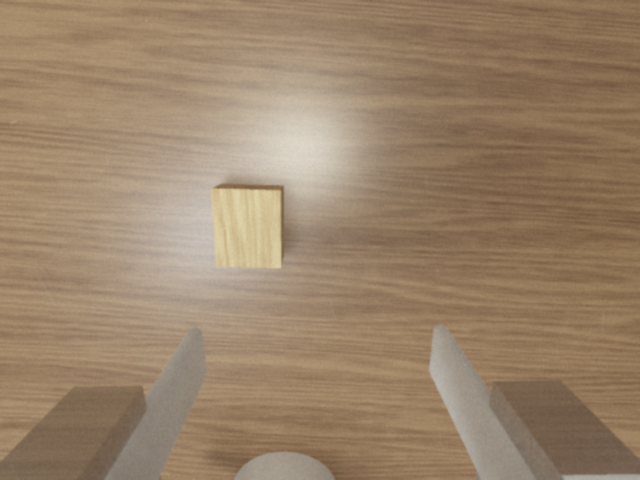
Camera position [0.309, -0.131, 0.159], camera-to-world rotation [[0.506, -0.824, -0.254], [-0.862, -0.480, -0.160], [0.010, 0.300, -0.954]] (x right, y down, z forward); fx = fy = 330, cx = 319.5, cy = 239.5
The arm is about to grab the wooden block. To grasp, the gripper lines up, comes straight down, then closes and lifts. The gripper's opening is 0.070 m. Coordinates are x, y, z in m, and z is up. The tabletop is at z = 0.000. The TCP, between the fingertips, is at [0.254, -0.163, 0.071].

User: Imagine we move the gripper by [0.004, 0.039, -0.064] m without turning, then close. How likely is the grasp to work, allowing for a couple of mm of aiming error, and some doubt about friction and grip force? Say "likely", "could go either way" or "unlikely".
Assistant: likely

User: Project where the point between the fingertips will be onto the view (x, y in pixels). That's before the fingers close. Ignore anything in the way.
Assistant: [250, 225]

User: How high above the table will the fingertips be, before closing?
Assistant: 0.008 m
